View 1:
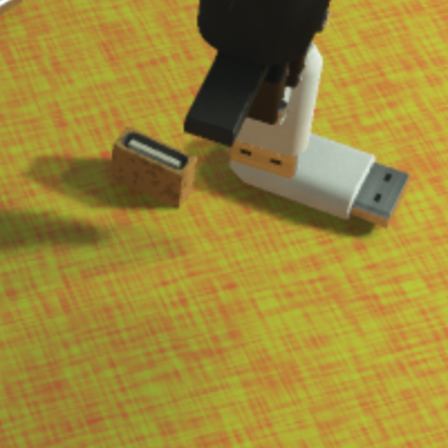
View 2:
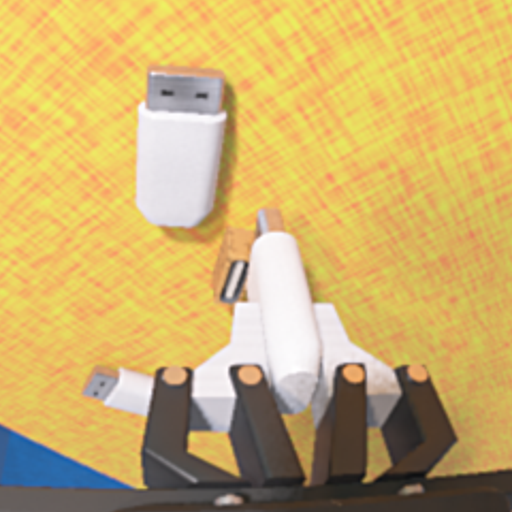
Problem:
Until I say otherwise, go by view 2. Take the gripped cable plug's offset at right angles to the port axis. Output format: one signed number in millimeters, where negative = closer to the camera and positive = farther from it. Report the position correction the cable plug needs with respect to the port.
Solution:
32.5

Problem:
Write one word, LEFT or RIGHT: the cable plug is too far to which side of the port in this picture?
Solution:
RIGHT

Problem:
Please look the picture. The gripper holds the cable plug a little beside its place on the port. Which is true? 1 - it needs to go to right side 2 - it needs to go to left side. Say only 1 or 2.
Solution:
2

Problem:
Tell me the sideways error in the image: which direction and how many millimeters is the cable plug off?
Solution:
Right, 10.9 mm

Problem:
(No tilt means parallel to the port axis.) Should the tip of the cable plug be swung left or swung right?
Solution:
It should be swung right.

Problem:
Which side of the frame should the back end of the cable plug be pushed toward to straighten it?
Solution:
Left

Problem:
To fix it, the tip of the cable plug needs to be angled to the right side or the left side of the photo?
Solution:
It needs to be angled to the right side.

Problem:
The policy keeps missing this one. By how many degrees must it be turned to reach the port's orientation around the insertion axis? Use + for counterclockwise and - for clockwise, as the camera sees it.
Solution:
-9°

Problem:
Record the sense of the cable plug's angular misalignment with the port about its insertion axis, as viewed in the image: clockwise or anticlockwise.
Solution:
anticlockwise
